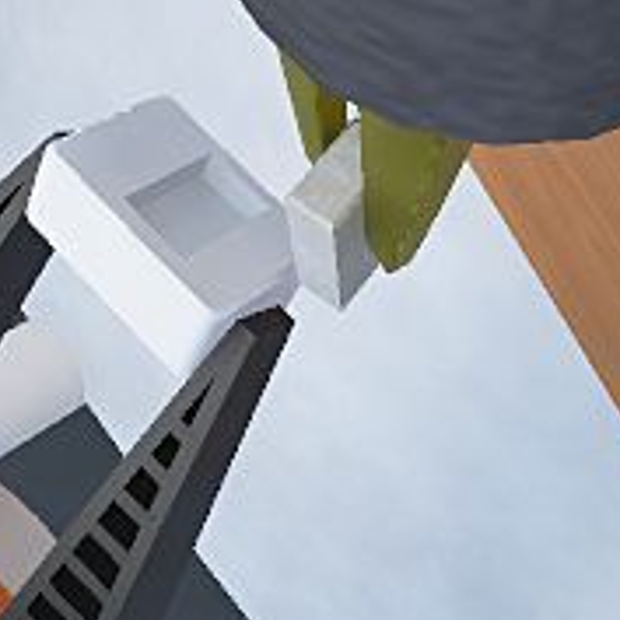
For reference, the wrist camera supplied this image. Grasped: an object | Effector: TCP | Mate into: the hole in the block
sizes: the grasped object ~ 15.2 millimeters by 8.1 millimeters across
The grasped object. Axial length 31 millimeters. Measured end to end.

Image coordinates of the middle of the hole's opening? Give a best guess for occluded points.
(197,202)
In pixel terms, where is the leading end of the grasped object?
(350,262)
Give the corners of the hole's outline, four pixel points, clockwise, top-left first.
(123,198), (211,152), (269,207), (182,258)
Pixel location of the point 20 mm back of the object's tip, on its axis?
(346,206)
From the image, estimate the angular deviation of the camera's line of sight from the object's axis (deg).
23°
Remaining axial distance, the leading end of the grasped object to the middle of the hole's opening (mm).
8.7 mm
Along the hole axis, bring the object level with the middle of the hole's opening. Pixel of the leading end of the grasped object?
(328,296)
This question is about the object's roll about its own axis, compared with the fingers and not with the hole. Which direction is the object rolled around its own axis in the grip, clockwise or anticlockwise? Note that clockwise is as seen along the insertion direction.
Anticlockwise
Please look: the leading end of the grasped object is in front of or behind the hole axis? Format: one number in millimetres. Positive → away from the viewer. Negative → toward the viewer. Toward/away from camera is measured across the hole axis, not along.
-4.0
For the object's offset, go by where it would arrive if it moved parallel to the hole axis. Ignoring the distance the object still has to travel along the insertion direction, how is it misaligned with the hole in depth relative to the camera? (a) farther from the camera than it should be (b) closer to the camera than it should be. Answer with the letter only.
b
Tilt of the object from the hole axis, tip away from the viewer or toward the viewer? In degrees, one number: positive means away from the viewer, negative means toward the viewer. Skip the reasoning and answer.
28
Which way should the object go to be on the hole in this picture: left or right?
left
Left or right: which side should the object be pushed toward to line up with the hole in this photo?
left
